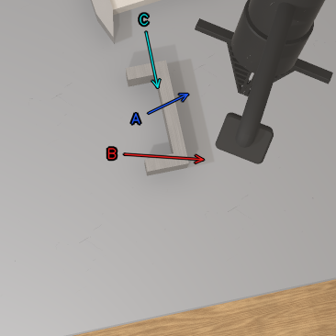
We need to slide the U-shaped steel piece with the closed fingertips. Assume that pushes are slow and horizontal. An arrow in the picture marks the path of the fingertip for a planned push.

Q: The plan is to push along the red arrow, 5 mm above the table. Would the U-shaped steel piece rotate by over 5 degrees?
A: Yes

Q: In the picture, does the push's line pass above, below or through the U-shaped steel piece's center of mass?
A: Below it

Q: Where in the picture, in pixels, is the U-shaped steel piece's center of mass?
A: [163, 116]

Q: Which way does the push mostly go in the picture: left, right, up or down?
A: right

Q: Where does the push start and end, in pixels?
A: From [124, 154] to [202, 159]
